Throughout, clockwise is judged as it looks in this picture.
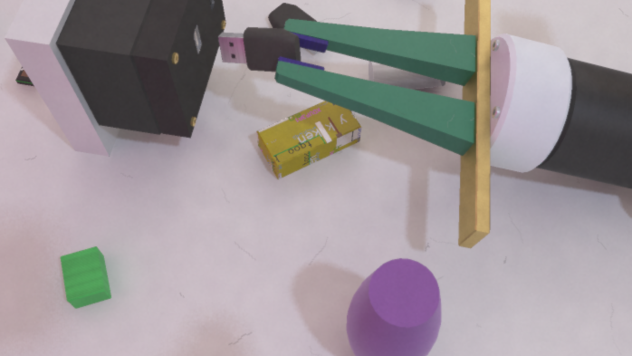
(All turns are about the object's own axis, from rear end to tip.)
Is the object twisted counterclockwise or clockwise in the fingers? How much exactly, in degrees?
clockwise, 27°
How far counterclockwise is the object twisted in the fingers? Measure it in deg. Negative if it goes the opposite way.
-27
